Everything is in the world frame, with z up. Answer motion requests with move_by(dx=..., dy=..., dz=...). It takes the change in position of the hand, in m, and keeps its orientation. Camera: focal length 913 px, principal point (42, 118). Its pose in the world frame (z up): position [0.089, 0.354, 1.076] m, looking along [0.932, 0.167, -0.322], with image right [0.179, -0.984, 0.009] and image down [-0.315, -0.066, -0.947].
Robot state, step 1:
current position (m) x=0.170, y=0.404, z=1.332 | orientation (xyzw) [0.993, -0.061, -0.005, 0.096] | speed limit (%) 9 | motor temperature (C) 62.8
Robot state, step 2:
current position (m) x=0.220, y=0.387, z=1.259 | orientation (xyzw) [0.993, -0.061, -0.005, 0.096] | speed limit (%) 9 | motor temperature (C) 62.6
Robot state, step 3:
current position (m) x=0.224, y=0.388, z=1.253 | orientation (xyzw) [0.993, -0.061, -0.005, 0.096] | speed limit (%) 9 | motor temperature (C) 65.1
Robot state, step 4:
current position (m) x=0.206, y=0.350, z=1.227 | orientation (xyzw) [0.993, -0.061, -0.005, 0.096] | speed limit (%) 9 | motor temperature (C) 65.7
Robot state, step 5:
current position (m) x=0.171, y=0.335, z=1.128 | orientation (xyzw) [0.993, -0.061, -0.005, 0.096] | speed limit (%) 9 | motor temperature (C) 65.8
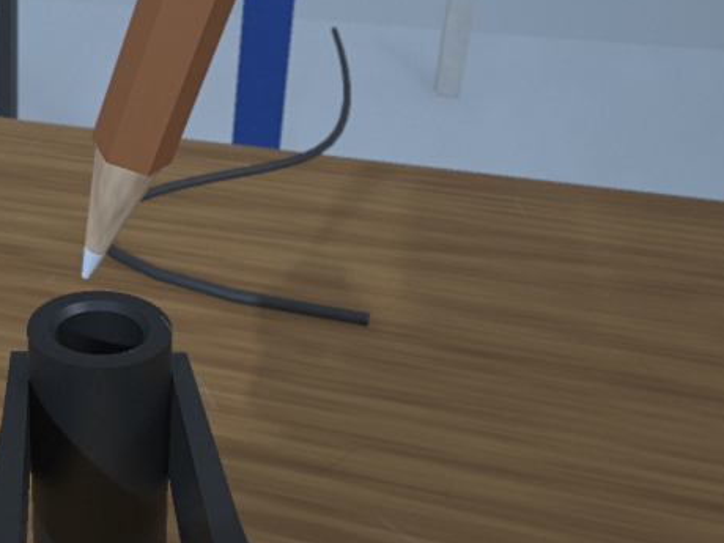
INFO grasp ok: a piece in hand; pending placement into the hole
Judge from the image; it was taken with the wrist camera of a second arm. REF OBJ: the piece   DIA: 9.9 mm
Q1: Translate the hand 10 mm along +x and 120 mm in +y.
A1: move_by(dx=0.010, dy=0.120, dz=0.000)
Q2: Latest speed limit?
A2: 9%
